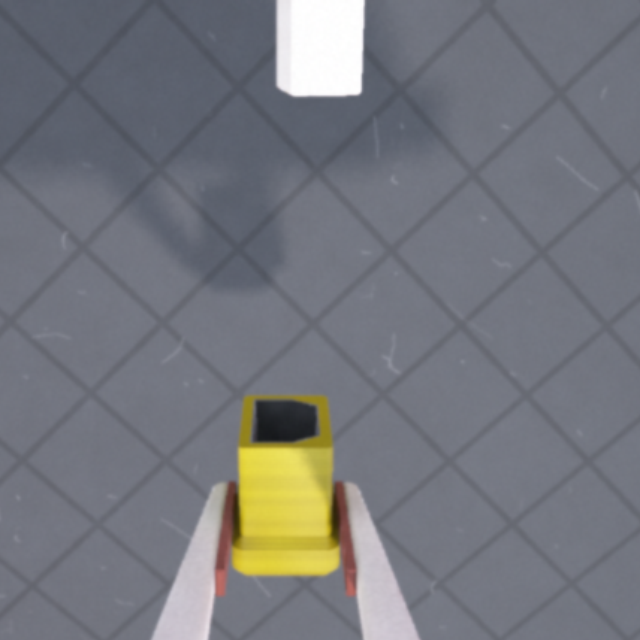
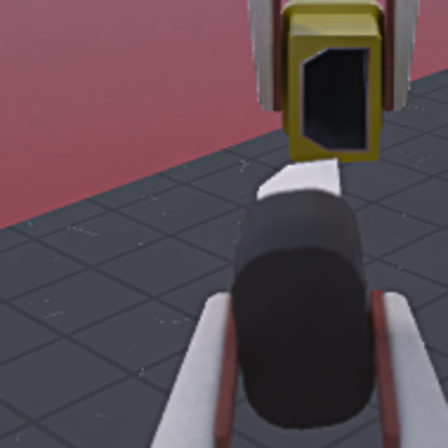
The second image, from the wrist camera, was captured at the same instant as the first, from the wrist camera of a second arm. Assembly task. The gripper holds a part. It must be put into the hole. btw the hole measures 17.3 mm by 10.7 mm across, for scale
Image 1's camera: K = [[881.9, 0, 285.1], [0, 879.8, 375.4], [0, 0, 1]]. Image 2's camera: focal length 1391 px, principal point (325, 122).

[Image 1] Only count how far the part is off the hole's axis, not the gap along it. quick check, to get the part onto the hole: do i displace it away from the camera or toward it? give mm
toward the camera, 2 mm

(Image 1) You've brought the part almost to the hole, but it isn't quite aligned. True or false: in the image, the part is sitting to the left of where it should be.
False

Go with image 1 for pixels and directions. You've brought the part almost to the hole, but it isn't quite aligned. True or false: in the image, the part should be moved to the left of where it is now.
True
